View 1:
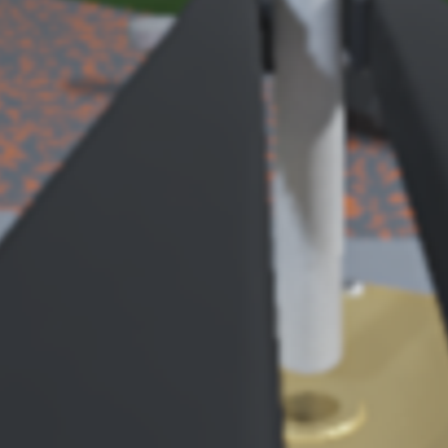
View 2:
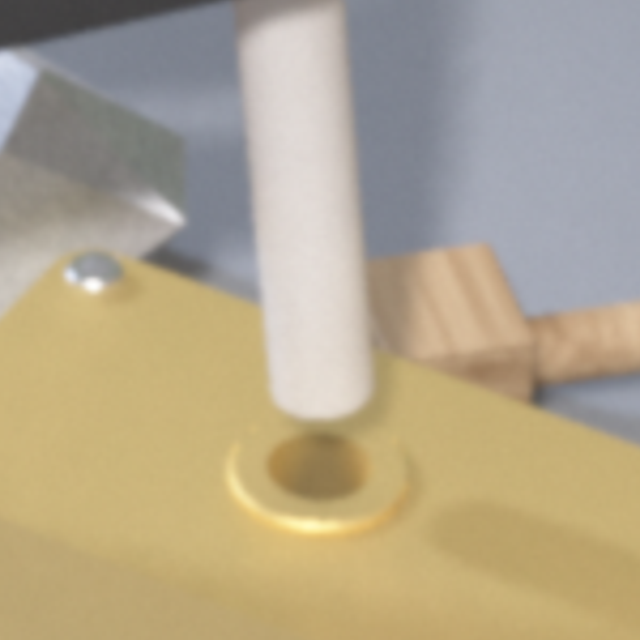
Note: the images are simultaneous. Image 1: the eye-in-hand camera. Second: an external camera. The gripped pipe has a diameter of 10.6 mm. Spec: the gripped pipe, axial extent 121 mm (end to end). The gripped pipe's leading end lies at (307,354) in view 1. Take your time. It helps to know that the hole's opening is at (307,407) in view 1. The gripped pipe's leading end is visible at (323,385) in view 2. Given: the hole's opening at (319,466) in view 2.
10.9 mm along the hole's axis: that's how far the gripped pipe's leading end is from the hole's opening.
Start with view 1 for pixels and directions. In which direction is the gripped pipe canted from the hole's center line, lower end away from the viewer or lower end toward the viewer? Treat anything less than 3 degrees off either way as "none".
Away
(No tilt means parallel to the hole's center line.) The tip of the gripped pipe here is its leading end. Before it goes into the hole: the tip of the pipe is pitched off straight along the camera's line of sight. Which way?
Away from the lens
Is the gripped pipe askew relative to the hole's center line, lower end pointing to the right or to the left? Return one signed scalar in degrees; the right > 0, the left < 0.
-1
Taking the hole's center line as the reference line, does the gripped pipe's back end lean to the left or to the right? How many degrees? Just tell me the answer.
1 degree right
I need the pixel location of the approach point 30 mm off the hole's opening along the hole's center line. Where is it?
(306,256)
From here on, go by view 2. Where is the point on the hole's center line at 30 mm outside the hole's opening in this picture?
(332,235)
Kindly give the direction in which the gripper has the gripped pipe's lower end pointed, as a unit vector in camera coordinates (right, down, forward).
[0.12, 0.69, 0.71]
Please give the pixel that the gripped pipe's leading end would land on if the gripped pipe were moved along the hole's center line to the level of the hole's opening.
(318,467)
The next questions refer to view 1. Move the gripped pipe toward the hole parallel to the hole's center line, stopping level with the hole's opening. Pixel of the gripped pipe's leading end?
(308,407)
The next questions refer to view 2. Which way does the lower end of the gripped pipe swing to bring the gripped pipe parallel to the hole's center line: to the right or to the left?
Left
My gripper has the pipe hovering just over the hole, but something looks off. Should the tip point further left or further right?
Further left.
